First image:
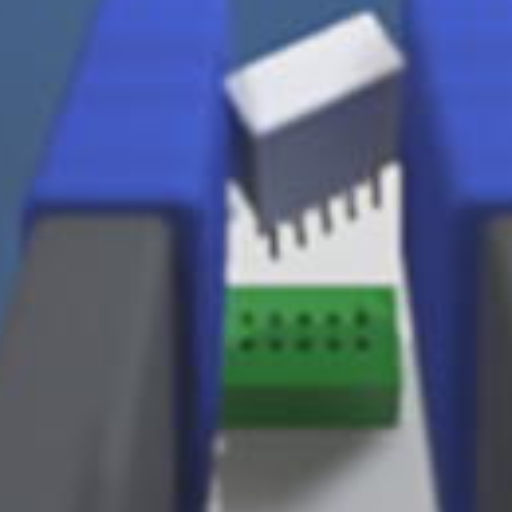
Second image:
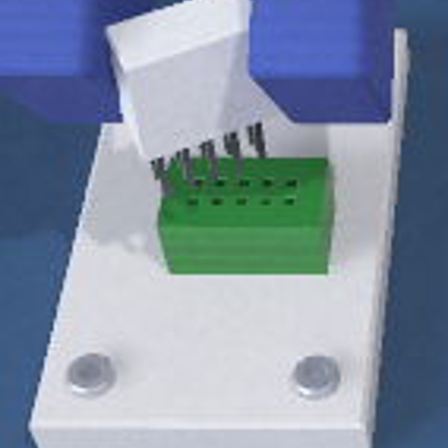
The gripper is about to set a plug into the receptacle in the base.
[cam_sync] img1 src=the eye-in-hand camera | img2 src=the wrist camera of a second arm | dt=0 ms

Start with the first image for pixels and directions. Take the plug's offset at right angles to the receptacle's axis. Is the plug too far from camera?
Yes
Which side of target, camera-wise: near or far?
Far.
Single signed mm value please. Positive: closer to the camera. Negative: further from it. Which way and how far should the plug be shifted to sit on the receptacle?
5.1
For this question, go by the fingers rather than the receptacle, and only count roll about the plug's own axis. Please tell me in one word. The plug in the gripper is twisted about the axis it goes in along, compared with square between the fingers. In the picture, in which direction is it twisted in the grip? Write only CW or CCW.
CCW
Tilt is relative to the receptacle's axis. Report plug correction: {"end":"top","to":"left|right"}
{"end":"top","to":"right"}
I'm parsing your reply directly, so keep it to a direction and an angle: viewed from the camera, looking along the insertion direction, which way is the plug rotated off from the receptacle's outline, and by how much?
counterclockwise 28.7°
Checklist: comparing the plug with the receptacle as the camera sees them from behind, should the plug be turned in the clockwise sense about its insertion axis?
Yes
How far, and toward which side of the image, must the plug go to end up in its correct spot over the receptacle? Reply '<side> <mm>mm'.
left 1.2mm
